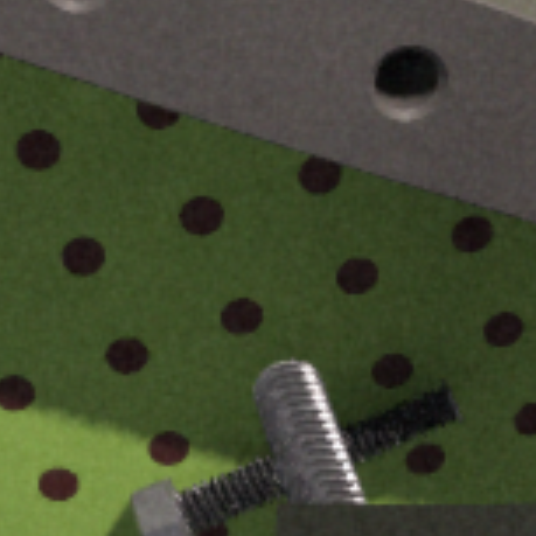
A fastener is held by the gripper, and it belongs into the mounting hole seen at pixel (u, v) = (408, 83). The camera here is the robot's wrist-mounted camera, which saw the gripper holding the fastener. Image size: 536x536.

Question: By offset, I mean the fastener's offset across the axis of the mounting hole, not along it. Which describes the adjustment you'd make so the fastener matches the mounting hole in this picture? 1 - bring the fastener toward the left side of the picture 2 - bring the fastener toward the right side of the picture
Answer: 2
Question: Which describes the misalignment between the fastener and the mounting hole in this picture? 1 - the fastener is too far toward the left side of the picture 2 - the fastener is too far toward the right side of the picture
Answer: 1
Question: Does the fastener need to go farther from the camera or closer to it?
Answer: Closer to the camera, by 8.8 mm.
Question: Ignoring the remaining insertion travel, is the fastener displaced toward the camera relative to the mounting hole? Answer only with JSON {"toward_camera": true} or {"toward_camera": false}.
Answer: {"toward_camera": false}
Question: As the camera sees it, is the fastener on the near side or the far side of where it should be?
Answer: the far side
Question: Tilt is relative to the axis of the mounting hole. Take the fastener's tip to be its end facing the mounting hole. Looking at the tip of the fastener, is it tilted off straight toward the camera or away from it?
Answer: Toward
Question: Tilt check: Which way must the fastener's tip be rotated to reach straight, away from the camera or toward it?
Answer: The tip must be rotated 10° away from the camera.
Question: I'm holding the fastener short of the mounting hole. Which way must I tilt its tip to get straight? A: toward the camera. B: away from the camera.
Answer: B
